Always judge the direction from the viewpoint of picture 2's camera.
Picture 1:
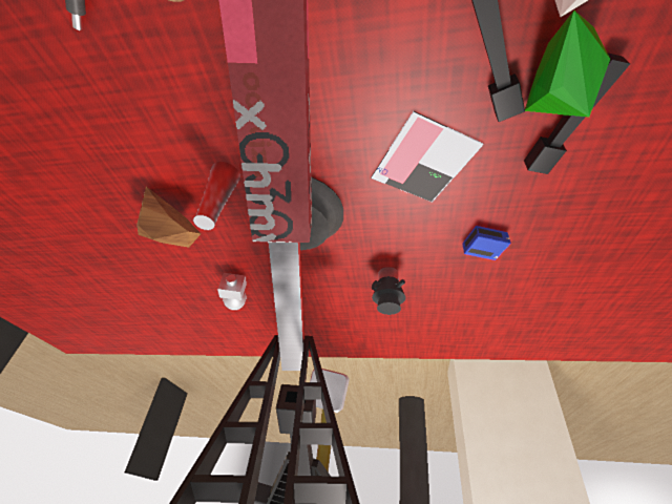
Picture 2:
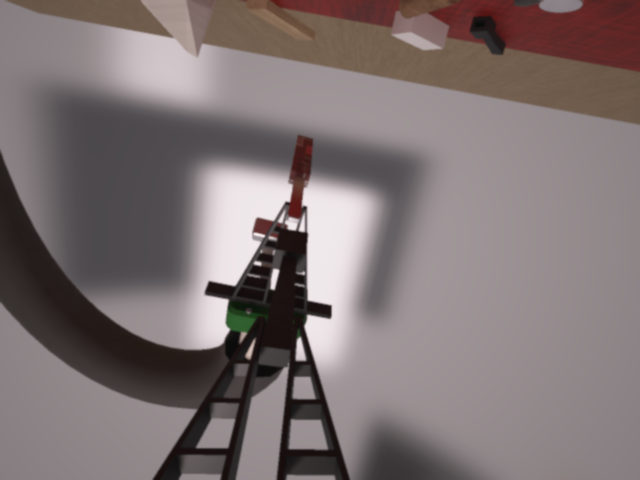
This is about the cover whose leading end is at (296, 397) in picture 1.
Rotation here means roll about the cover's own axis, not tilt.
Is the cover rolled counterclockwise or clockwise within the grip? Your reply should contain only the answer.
Clockwise
